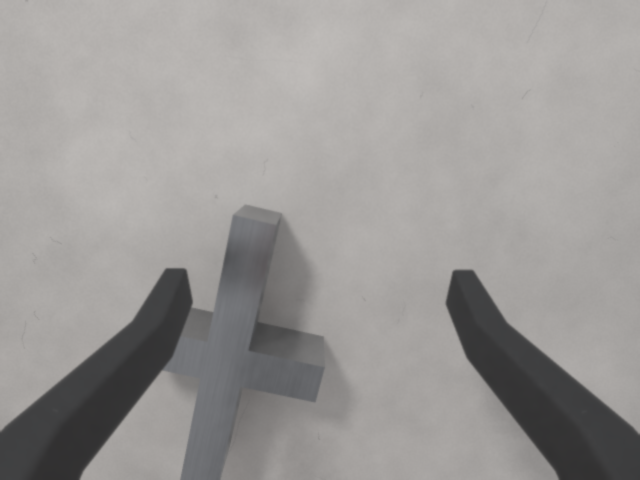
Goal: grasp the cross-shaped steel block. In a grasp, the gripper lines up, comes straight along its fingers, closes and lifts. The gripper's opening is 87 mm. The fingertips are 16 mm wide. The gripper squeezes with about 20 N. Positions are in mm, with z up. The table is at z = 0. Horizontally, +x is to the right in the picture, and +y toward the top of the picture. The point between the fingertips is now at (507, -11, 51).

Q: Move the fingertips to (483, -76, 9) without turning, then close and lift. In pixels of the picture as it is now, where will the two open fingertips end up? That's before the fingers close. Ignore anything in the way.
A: (175, 390) and (361, 390)

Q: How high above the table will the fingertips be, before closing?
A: 9 mm

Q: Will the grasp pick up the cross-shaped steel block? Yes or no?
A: Yes

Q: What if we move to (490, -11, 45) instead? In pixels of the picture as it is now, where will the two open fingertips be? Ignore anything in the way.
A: (148, 281) and (396, 282)

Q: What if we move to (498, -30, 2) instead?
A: (204, 291) and (394, 292)

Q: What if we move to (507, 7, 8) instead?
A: (217, 213) and (420, 214)

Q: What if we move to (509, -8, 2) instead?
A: (227, 244) and (421, 245)

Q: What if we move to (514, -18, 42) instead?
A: (219, 297) and (459, 298)

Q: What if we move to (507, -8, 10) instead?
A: (217, 247) and (420, 249)
